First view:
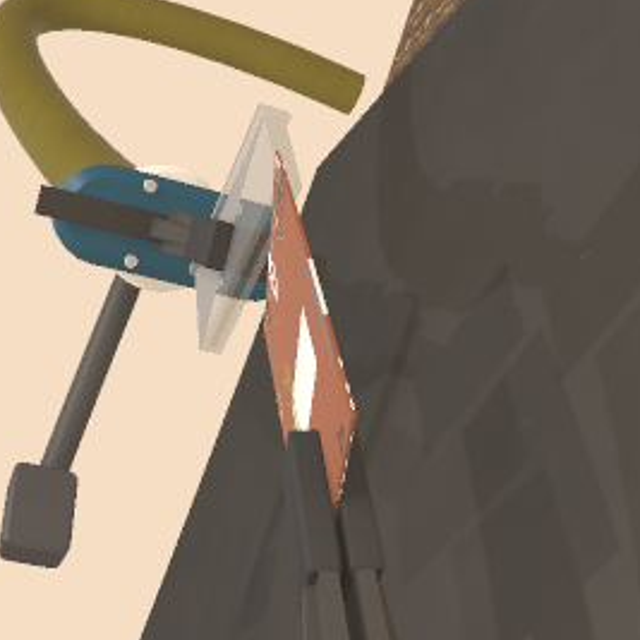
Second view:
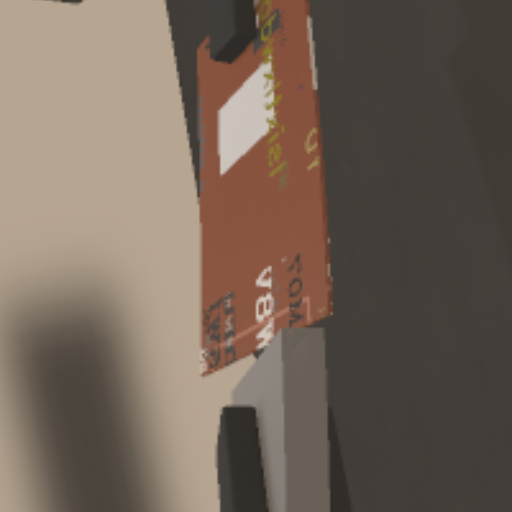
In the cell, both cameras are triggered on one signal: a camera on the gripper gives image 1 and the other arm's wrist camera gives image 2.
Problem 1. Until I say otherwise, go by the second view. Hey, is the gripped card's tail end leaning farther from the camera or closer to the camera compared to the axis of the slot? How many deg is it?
Farther, 2.3 degrees

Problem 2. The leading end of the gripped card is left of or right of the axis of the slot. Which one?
Left

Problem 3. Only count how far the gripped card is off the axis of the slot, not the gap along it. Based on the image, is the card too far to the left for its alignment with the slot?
Yes

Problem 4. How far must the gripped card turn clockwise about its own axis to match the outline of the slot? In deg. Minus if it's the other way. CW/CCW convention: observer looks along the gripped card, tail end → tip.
18.6

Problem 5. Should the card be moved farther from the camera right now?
No

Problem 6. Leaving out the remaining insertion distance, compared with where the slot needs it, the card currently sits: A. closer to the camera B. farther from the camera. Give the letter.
B
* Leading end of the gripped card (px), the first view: (271, 245)
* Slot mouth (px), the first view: (247, 274)
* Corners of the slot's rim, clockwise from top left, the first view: (282, 189), (291, 191), (216, 347), (209, 345)
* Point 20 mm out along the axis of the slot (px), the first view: (253, 323)
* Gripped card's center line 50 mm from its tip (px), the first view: (302, 383)
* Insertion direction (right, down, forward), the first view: [-0.03, -0.71, 0.70]
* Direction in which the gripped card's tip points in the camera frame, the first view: [-0.06, -0.69, 0.72]
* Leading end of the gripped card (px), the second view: (258, 350)
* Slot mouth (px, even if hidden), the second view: (269, 365)
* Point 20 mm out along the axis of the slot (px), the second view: (265, 259)
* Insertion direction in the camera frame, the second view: [0.00, 0.97, -0.22]
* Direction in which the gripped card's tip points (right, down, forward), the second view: [-0.02, 0.97, -0.26]
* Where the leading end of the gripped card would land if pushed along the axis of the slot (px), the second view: (259, 379)
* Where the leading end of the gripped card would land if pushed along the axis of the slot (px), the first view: (268, 232)

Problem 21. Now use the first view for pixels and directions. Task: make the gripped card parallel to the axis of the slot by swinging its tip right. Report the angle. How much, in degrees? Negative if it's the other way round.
1.8

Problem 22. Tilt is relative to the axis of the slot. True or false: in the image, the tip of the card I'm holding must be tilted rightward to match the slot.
True
